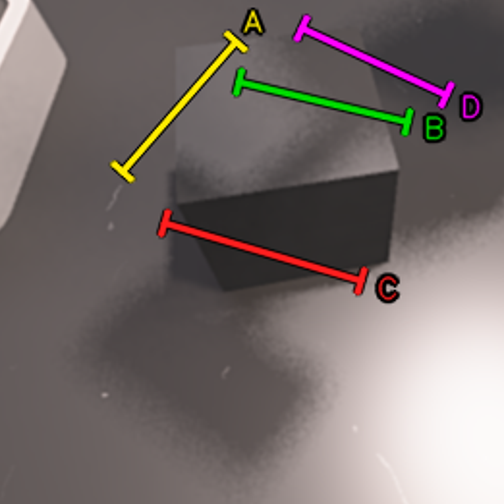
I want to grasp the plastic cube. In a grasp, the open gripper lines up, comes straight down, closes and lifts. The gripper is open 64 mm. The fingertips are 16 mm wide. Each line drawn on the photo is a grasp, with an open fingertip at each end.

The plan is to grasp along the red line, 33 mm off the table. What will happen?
It slips out as the fingers close.
